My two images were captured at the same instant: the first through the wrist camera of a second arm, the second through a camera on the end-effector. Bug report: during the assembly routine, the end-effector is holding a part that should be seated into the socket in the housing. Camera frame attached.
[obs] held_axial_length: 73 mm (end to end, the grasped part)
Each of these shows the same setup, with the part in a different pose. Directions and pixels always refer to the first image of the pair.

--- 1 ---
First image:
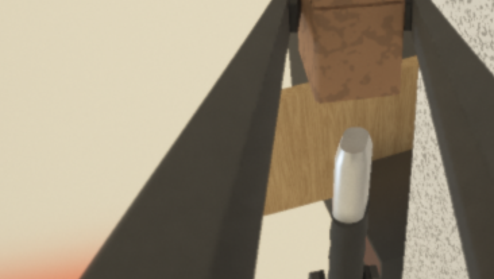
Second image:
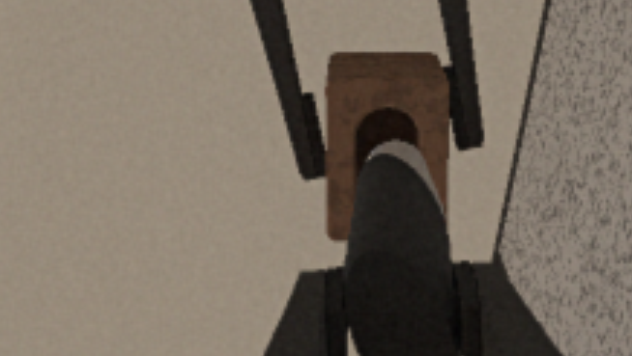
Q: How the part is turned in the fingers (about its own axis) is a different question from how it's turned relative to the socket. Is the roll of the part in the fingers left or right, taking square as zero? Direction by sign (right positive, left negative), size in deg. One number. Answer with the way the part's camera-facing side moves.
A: -19
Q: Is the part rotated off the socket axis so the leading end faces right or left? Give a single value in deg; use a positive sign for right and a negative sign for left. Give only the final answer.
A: 2
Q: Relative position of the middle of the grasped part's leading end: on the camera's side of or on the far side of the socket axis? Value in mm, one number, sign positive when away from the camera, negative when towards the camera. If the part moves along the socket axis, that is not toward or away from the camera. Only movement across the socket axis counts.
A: 0
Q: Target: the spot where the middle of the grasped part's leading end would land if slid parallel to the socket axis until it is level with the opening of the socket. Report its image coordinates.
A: [356, 71]
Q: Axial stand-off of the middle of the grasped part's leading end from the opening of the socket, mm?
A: 23 mm

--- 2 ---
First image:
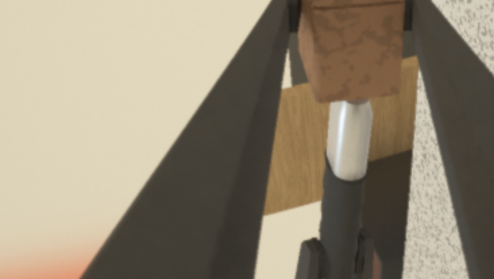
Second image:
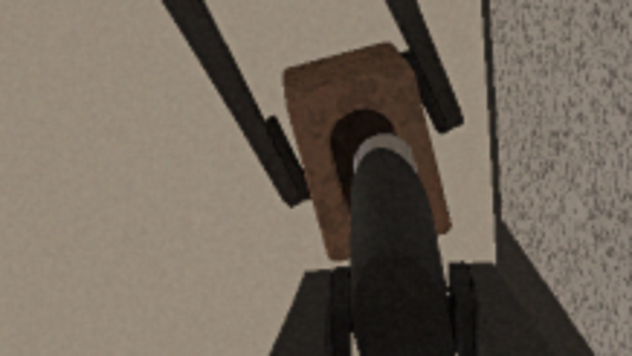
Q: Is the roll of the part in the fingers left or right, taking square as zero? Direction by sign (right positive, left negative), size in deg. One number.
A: -9
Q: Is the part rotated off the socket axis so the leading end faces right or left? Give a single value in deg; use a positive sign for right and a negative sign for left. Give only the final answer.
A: 4
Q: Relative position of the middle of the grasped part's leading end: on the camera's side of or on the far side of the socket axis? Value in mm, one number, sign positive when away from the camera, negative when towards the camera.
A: 2
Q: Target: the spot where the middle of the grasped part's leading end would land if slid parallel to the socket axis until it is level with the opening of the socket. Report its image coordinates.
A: [353, 67]
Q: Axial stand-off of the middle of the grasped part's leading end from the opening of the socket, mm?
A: 8 mm
